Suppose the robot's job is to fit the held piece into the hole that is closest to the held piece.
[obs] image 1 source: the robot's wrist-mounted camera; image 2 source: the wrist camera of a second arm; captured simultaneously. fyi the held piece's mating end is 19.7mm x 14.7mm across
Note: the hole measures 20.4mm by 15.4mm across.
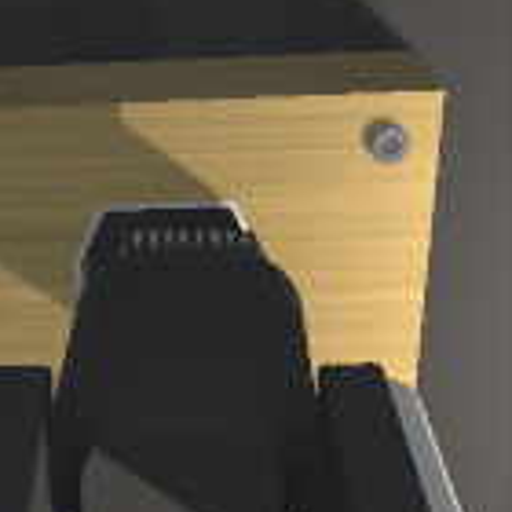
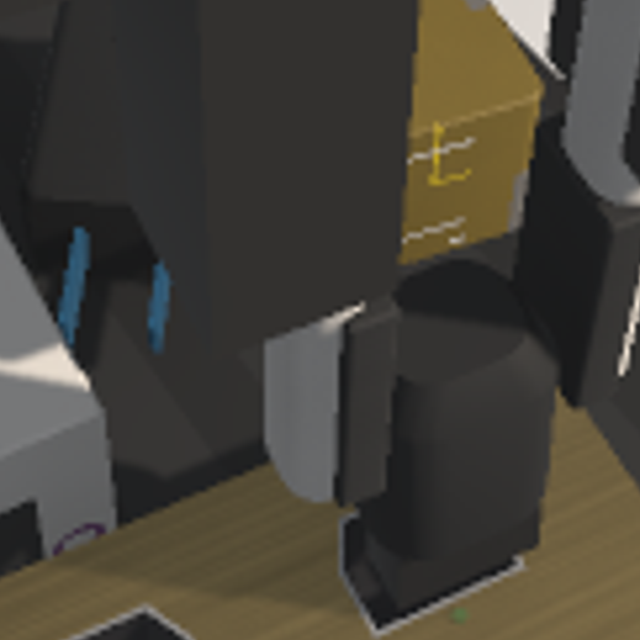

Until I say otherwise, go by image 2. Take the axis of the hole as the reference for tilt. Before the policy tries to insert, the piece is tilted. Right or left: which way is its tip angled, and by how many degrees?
Right, 3 degrees

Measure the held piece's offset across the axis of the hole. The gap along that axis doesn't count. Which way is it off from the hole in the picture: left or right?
Right

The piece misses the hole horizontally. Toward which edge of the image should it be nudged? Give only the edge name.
left

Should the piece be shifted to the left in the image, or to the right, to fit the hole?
It should be shifted to the left.
